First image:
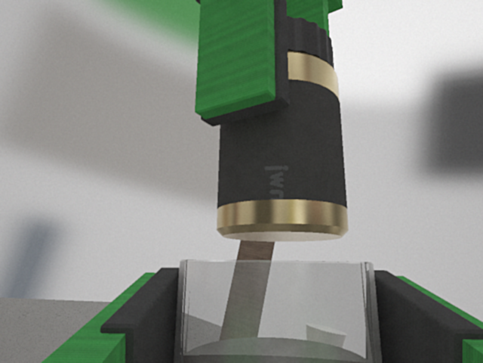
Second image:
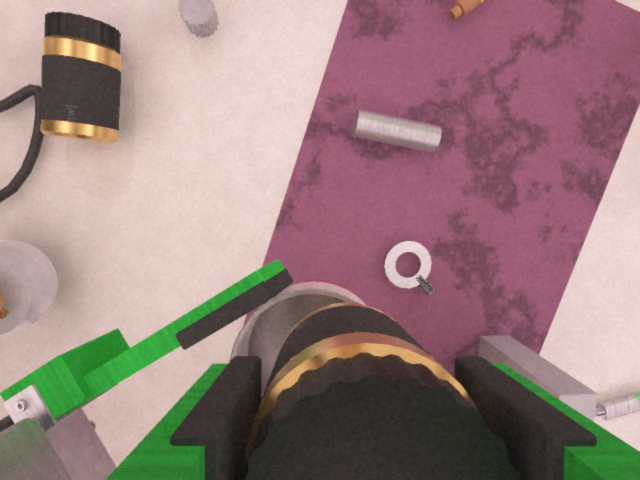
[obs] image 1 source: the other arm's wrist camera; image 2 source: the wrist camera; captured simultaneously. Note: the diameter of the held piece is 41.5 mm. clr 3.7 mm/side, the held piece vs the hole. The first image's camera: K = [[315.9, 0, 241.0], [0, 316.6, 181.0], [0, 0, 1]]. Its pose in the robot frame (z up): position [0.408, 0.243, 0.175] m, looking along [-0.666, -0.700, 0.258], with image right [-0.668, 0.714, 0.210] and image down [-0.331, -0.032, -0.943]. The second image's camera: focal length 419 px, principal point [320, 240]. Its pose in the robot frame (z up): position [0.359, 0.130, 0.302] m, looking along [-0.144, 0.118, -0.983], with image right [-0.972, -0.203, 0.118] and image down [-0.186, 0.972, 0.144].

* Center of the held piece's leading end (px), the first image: [280, 237]
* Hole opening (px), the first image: [273, 260]
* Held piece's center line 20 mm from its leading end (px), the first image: [280, 177]
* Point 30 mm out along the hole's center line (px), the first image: [272, 160]
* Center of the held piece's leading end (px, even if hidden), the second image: [347, 372]
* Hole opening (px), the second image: [312, 372]
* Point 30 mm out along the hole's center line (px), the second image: [309, 410]
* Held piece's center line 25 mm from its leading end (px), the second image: [354, 404]
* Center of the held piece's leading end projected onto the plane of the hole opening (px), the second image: [345, 365]
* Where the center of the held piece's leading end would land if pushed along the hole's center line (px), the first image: [281, 261]

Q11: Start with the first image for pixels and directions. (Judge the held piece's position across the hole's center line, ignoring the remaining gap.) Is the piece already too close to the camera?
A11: No

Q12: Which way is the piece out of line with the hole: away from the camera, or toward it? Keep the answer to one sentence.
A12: It is out of line away from the camera.

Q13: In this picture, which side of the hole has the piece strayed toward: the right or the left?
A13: It has strayed toward the right.

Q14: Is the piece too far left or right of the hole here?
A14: right
